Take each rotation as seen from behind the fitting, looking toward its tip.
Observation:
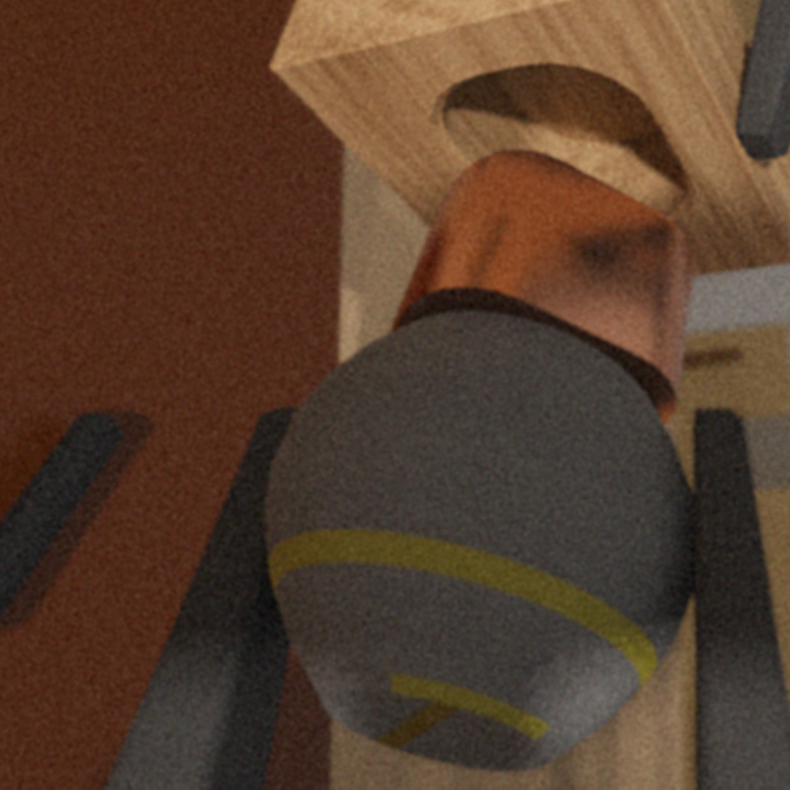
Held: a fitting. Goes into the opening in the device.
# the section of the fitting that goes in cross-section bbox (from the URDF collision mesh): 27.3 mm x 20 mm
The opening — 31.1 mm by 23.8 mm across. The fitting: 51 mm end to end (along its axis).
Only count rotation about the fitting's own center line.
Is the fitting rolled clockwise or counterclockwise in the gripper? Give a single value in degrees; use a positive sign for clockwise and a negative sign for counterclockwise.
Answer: 32
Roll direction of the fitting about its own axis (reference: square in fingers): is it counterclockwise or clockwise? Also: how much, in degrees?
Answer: Clockwise, 32°
